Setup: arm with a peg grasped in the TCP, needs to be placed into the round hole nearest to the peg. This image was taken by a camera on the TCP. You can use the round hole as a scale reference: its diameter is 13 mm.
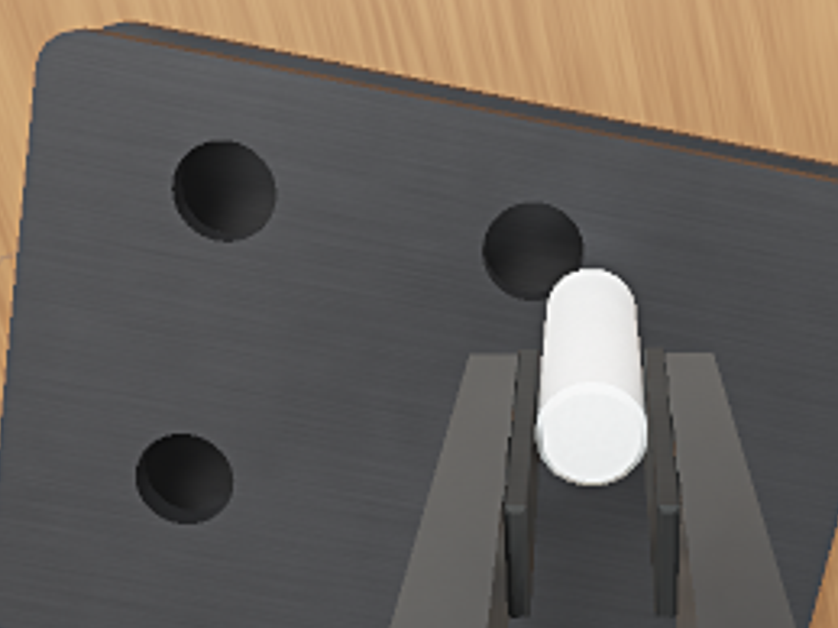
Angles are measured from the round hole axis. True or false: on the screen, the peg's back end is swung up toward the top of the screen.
False
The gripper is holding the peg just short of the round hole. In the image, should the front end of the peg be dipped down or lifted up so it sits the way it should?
down
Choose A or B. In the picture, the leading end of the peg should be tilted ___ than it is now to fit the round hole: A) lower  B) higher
A
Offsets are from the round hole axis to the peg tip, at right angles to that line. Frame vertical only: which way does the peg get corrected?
Toward the top
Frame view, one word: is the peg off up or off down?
down
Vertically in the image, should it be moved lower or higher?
Higher
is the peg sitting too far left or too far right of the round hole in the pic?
too far right
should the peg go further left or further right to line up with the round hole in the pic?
further left
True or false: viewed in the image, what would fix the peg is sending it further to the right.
False
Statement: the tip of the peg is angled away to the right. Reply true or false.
true
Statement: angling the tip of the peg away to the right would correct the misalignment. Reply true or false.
false
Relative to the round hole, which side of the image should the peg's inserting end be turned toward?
Left
